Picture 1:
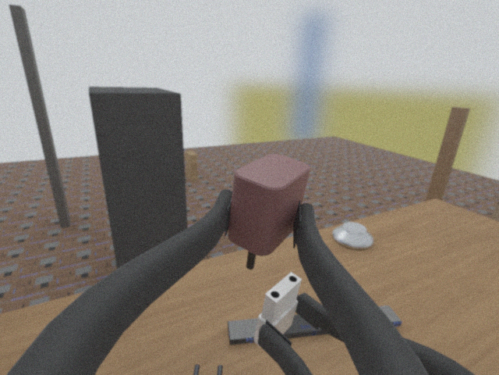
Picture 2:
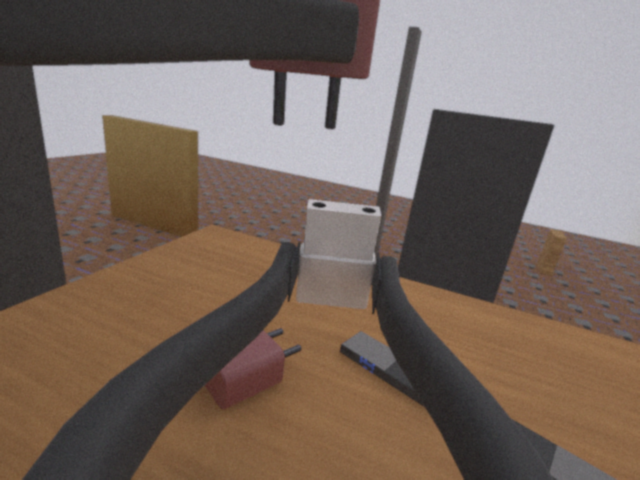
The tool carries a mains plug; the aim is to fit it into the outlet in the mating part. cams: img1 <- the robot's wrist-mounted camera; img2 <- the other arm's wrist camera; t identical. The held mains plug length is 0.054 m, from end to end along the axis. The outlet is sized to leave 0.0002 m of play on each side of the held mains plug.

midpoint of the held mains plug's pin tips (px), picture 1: (259, 258)
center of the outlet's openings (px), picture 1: (284, 286)
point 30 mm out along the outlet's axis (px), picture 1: (293, 248)
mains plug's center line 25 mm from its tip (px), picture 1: (265, 220)
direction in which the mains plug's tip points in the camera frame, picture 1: [-0.12, 0.88, 0.45]
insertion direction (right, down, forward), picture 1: [-0.12, 0.88, 0.45]
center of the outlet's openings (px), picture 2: (344, 207)
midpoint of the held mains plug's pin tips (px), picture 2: (304, 126)
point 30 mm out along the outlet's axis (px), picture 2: (355, 126)
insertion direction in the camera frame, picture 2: [-0.10, 0.87, 0.49]
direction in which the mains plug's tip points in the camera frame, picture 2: [-0.10, 0.87, 0.49]
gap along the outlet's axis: 26.0 mm
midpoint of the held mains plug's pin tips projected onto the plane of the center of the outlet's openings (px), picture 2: (299, 192)
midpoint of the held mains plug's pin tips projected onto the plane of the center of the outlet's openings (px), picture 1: (253, 291)

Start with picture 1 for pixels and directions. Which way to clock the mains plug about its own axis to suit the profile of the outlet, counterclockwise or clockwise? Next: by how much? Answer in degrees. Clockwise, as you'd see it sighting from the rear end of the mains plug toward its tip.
9° clockwise

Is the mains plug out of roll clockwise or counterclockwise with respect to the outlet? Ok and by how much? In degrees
9° counterclockwise

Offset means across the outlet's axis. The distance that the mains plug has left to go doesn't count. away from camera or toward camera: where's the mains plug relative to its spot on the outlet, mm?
toward camera, 10.5 mm

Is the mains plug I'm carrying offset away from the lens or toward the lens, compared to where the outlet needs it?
It's offset toward the lens.

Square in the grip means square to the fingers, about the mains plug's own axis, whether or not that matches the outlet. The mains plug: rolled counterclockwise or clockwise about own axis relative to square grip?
clockwise
